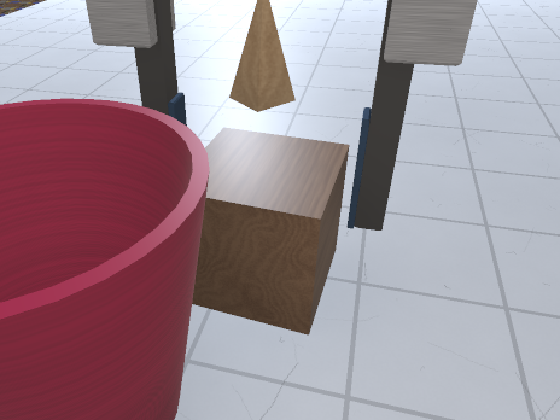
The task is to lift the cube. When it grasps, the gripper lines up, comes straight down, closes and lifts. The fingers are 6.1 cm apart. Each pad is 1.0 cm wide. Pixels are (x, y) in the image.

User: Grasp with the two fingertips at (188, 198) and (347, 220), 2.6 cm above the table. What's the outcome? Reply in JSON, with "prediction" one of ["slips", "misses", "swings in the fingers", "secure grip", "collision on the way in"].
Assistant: {"prediction": "secure grip"}
